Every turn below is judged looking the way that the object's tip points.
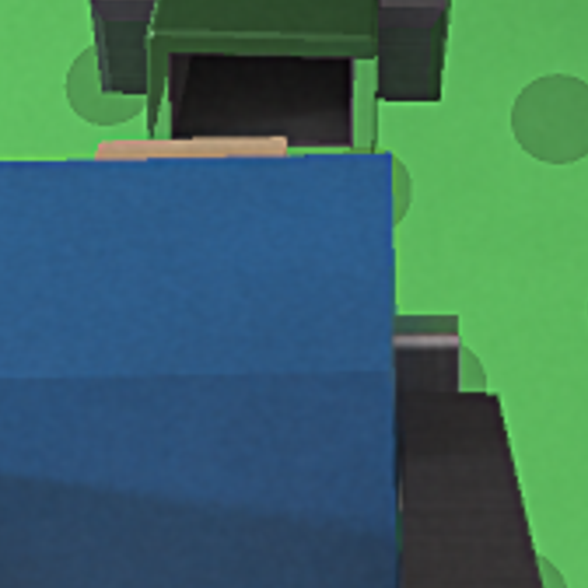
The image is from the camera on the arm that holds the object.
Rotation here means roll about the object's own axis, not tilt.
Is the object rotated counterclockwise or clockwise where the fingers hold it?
Counterclockwise
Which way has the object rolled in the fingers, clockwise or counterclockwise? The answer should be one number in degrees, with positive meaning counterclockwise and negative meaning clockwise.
3
